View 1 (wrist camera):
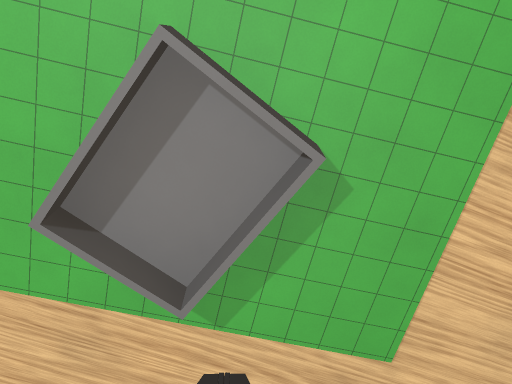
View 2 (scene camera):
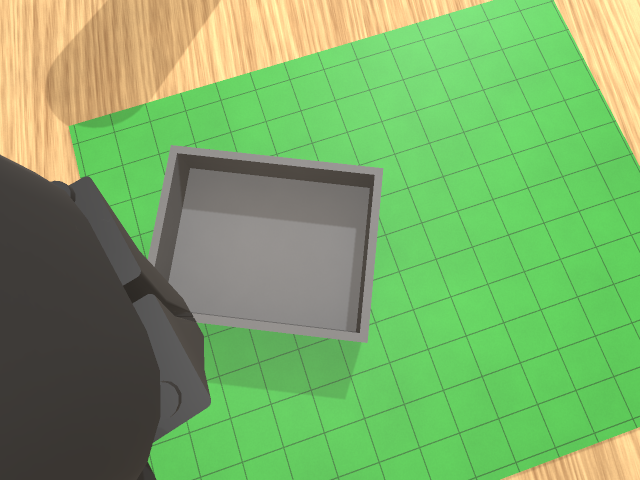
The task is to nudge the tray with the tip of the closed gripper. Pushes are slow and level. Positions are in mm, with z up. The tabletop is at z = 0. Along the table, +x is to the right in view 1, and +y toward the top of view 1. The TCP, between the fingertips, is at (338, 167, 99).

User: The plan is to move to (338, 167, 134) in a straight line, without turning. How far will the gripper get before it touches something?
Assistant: All the way
